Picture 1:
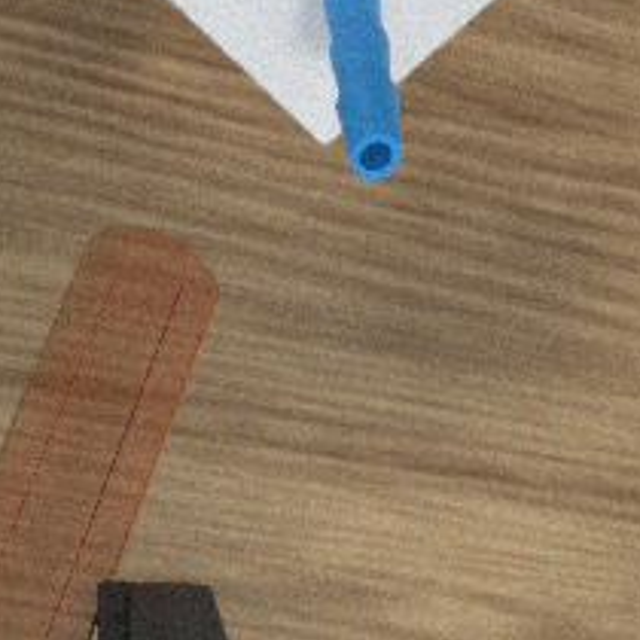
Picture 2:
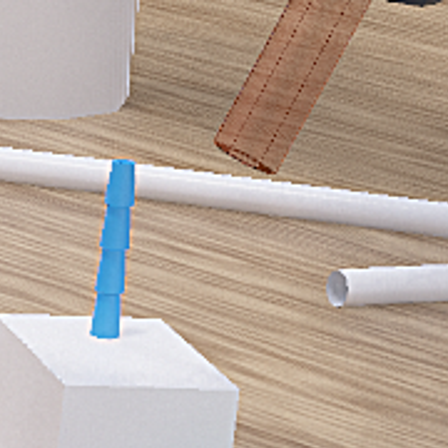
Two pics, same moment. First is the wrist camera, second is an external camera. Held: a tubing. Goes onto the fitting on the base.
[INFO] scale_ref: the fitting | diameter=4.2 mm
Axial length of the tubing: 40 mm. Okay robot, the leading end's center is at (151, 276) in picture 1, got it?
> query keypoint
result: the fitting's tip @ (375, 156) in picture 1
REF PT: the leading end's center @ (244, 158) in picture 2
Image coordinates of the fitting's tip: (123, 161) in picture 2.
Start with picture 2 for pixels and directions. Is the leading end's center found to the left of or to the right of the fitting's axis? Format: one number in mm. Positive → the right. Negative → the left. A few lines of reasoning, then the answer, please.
Leading end at (244, 158), fitting at (123, 161)
Gap along the axis ≈ 2.1 mm
Pushed straight on, it lands at (242, 173)
Its miss has a component of 118.9 px to the right
Scale that way ≈ 7.29 px/mm
Offset = 118.9 / 7.29 = 16.3 mm
Final answer: 16.3
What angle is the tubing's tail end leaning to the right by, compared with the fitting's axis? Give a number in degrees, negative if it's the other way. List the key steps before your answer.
Leading end at (244, 158)
20 mm back along its center line: (315, 28)
If it were straight, that would be at (261, 13)
The difference has a component of 55.2 px to the right
At about 7.44 px/mm, that's 55.2 / 7.44 = 7.4 mm
Its tail end leans asin(7.4 / 20) = 22° that way, so its leading end points to the left
Final answer: 22
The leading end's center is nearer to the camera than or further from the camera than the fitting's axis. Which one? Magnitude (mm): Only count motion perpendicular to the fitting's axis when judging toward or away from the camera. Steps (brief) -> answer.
Picture 2: leading end at (244, 158), fitting at (123, 161)
Picture 1: leading end at (151, 276), fitting at (375, 156)
Let g be the gap along the axis, d the offset away from picture 2's camera, and s the offset to the right in picture 2
s ≈ 16.3 mm
In picture 2 it looks 1.9 mm out along the axis: 0.98 g + 0.19 d = 1.9
In picture 1 it looks 3.8 mm out along the axis: 0.58 g + 0.79 d + 0.19 s = 3.8
Solving: g = 2.1 mm, d = -0.6 mm
Final answer: Nearer, 0.6 mm
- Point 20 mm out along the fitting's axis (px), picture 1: (409, 375)
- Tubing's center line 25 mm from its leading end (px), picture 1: (27, 587)
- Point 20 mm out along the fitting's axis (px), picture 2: (140, 17)
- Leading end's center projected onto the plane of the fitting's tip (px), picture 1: (151, 255)
